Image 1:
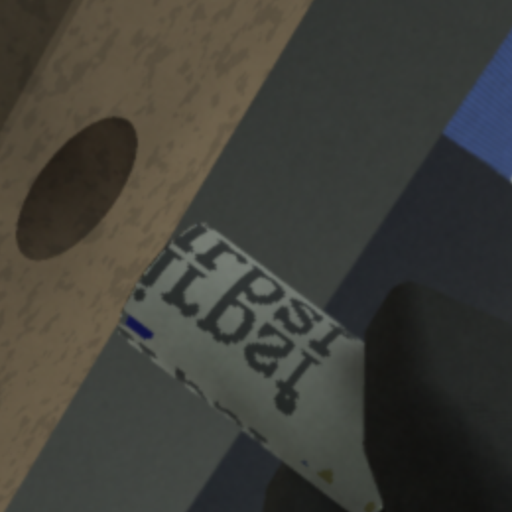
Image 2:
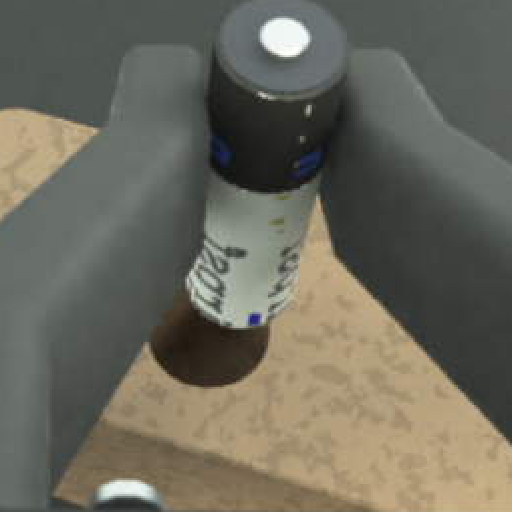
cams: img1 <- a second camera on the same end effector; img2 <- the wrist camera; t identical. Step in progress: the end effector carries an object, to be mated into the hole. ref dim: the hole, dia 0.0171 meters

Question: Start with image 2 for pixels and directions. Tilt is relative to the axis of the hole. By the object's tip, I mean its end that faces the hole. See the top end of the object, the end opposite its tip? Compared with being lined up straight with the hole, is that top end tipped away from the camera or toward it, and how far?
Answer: Away from the camera, 5.4 degrees.

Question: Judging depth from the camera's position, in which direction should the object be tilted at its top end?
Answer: Toward the camera's position

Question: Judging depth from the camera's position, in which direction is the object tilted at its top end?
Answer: Away from the camera's position

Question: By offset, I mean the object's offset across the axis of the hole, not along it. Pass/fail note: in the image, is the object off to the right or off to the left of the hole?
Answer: Off to the right

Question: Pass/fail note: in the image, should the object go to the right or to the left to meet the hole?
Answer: To the left

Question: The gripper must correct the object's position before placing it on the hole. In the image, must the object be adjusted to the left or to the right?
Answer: To the left

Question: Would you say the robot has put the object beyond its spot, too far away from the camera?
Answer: Yes

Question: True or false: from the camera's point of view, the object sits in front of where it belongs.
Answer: False

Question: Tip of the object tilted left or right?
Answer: Left

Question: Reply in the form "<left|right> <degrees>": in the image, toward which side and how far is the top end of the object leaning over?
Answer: right 3.0
